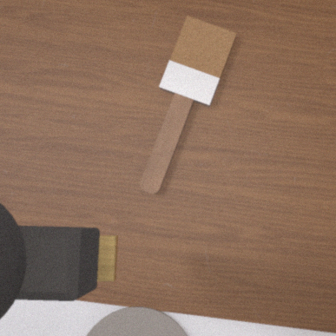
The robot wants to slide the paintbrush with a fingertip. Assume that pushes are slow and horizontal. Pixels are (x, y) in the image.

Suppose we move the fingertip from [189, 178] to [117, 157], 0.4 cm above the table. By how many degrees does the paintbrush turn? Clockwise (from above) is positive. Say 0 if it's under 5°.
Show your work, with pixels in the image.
In the image, it goes mostly left.
The center of mass is at [186, 91].
The push's line passes below the center of mass.
Pushing left, below the center of mass, turns it clockwise.
Answer: 29
